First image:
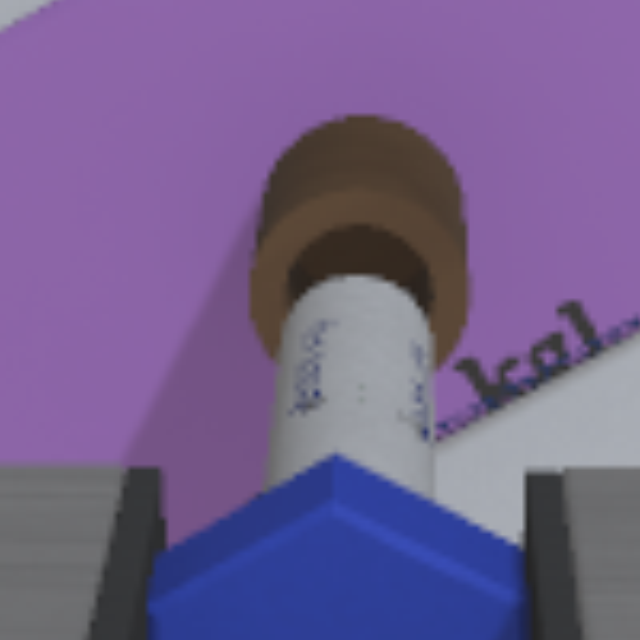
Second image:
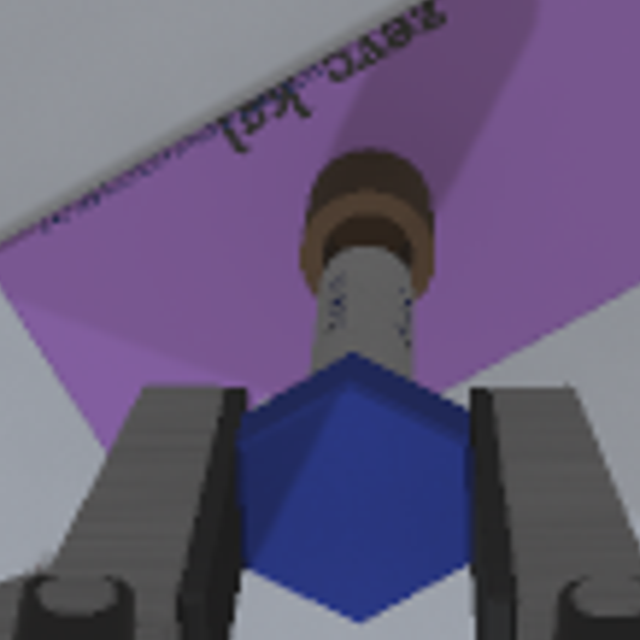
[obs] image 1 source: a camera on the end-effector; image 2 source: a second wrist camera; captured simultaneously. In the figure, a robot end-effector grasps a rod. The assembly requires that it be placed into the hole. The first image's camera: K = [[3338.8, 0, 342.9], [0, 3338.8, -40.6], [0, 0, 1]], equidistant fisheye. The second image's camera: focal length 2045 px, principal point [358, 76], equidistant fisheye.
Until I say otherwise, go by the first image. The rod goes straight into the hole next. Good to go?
Yes. It's lined up and straight, so guide it straight in.
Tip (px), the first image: [356, 348]
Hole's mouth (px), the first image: [359, 296]
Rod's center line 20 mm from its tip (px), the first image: [351, 458]
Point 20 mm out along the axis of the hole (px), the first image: [354, 396]
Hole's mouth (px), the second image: [367, 257]
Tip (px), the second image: [366, 290]
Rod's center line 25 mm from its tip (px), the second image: [362, 375]
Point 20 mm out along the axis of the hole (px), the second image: [364, 316]
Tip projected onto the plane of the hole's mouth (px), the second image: [367, 258]
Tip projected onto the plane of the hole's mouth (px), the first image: [359, 294]
